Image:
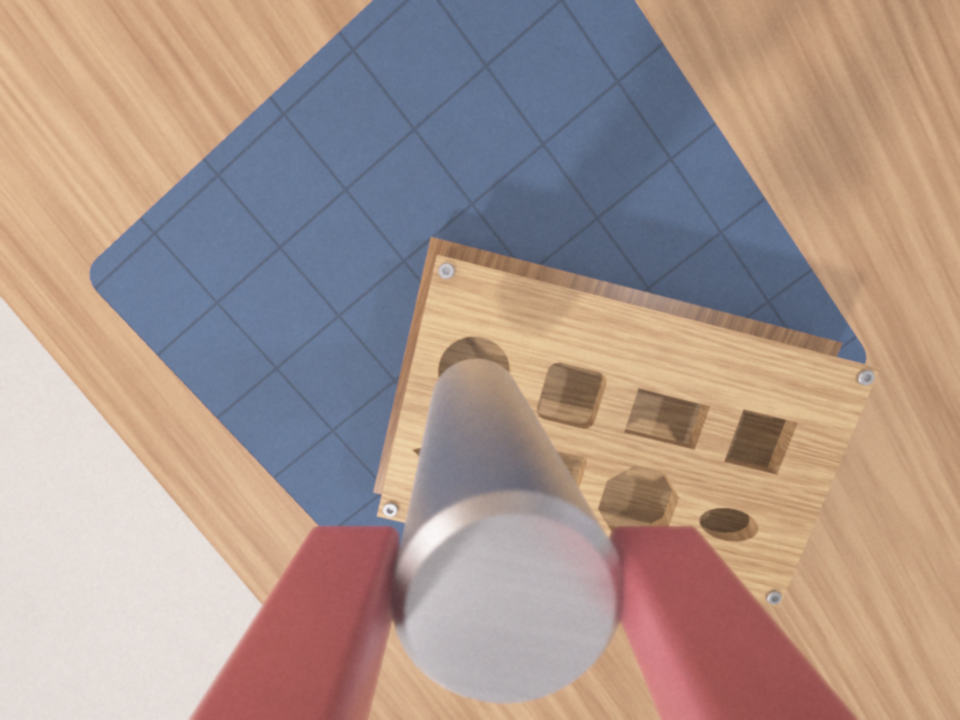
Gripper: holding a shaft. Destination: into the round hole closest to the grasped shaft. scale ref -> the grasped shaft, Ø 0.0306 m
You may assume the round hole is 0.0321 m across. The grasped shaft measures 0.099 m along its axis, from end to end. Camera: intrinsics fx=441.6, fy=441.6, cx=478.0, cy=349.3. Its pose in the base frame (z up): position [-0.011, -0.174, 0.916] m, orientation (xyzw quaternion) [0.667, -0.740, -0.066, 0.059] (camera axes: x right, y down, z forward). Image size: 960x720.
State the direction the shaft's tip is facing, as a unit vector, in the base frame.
[-0.02, 0.05, -1.00]

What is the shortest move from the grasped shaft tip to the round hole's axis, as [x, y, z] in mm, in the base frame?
[0.5, 0.9, 0.0]

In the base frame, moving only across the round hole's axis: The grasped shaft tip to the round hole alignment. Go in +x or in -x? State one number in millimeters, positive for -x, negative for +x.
0

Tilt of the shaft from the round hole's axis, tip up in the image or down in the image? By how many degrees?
1° down

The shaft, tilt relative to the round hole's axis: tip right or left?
Left

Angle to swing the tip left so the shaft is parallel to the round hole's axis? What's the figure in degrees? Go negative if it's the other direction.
-3

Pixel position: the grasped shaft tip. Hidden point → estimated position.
[475, 401]

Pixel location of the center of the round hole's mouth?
[474, 372]

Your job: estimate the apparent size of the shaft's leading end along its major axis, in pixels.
77

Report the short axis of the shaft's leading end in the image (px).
74

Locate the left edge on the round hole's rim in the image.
[437, 372]

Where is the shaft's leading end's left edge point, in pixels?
[437, 401]

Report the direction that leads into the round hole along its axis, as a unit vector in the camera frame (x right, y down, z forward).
[0.00, -0.18, 0.98]

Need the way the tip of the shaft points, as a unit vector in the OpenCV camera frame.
[-0.05, -0.15, 0.99]

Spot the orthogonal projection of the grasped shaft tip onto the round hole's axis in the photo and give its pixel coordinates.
[472, 400]

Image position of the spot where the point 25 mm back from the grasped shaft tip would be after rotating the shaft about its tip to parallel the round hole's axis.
[475, 426]

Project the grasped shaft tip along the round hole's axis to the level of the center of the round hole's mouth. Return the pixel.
[476, 373]
